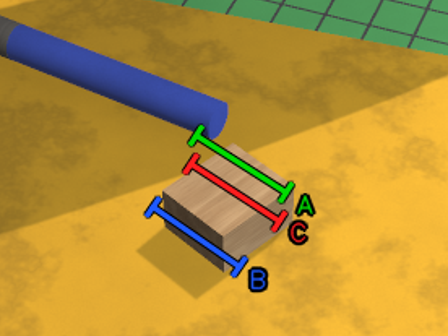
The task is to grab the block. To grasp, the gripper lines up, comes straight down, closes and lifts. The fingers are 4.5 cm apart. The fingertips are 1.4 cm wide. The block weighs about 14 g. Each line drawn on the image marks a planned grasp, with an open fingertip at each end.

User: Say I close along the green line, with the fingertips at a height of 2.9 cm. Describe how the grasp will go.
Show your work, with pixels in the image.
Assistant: Open fingertips: (196, 135) and (286, 192)
Way in: clear.
Between the pads: nothing. They close 0.9 cm short of it.
Answer: The fingers miss it, and close on air.
